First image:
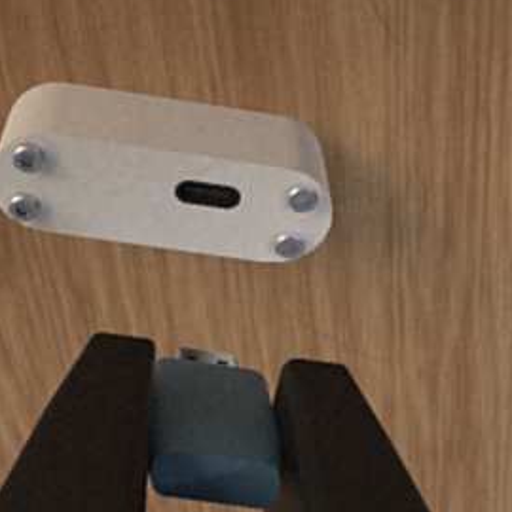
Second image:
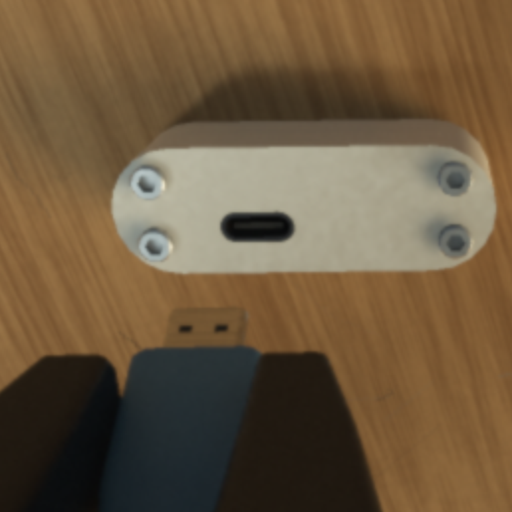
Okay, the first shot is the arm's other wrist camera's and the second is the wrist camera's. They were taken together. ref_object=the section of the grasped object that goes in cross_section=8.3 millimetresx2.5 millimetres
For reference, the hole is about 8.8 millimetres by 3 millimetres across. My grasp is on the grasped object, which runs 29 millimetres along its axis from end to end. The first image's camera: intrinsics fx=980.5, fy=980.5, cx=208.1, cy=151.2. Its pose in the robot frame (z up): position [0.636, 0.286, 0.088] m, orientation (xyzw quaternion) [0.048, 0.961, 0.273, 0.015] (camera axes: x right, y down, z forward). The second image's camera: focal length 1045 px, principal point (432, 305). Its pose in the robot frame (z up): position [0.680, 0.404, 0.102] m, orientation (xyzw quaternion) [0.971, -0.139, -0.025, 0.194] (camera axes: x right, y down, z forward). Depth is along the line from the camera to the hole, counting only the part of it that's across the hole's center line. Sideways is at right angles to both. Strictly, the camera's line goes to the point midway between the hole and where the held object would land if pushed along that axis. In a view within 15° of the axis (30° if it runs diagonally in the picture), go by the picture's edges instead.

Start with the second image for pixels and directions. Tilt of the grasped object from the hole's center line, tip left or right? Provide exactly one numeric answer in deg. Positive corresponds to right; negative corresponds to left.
-11
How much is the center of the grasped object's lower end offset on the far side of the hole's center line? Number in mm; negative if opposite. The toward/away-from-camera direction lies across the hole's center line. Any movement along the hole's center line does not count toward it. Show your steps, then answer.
The second image: tip at (209, 314), hole at (257, 227)
The first image: tip at (204, 359), hole at (207, 194)
Let g be the gap along the axis, d the offset away from the second image's camera, and s the offset to the right in the second image
s ≈ -0.6 mm
In the second image it looks 10.5 mm out along the axis: 0.35 g + 0.94 d + 0.01 s = 10.5
In the first image it looks 20.0 mm out along the axis: 0.56 g - 0.65 d - 0.51 s = 20.0
Solving: g = 33.6 mm, d = -1.3 mm
Final answer: -1.3
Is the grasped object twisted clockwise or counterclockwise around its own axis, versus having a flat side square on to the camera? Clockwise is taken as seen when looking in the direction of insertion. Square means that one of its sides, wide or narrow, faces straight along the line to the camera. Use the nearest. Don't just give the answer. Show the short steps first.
Across its tip, its midline runs from (170, 315) to (248, 313)
Square to the camera, that would run from (169, 307) to (248, 320)
So it's rolled about 16° counterclockwise
Final answer: counterclockwise
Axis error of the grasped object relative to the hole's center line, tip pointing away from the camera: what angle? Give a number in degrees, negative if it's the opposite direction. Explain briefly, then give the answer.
Tip at (209, 314)
20 mm back along its center line: (182, 467)
If it were straight, that would be at (165, 403)
The difference has a component of 60.8 px away from the camera
At about 9.65 px/mm, that's 60.8 / 9.65 = 6.3 mm
Its back end leans asin(6.3 / 20) = 18° that way, so its tip points towards the camera
Final answer: -18
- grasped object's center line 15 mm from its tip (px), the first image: (209, 414)
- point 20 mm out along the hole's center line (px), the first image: (207, 280)
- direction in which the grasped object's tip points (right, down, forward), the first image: [-0.04, -0.18, 0.98]
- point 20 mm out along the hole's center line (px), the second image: (232, 280)
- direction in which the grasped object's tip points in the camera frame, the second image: [-0.03, -0.70, 0.72]
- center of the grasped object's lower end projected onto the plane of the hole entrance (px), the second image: (257, 217)
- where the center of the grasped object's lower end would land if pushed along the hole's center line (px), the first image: (205, 202)
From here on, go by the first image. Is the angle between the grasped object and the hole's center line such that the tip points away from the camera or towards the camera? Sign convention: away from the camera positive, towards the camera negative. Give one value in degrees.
22
